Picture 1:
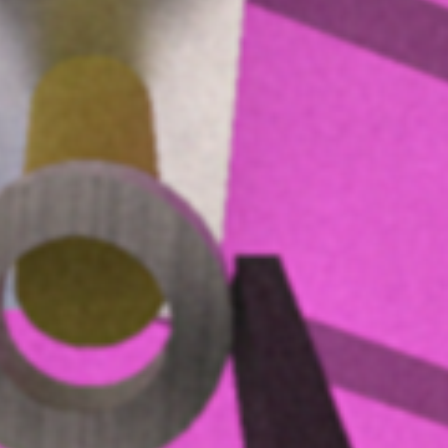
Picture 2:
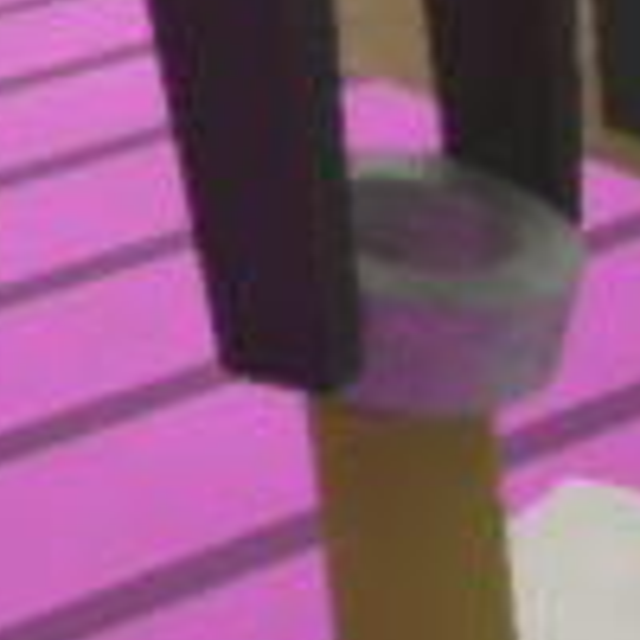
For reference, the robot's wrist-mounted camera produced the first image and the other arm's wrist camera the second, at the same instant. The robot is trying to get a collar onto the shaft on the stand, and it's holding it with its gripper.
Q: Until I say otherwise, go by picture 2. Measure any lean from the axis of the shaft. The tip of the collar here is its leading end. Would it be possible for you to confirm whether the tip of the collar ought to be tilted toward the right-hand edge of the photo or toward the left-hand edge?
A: It ought to be tilted toward the right-hand edge.
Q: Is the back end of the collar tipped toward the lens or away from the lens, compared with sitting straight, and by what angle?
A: Toward the lens, 6°
